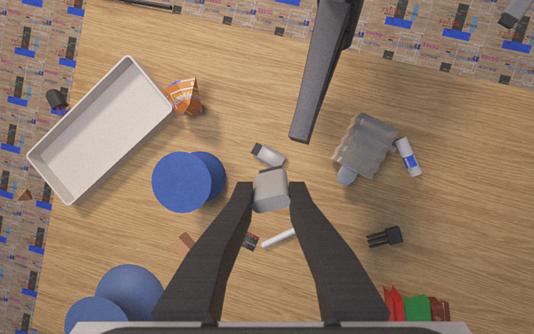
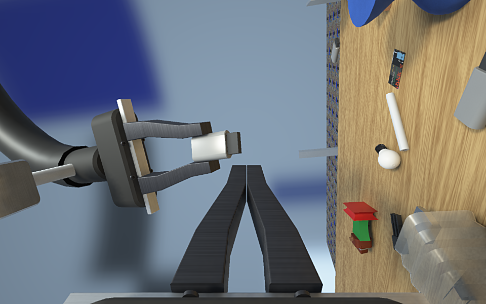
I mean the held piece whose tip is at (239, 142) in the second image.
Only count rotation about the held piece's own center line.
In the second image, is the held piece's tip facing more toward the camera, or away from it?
Toward
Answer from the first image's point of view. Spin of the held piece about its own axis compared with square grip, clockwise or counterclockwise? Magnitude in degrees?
Counterclockwise, 15 degrees
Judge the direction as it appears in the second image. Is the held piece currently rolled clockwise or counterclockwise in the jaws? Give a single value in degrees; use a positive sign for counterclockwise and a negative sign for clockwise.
-15
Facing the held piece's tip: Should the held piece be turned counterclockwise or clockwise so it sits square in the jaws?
Counterclockwise
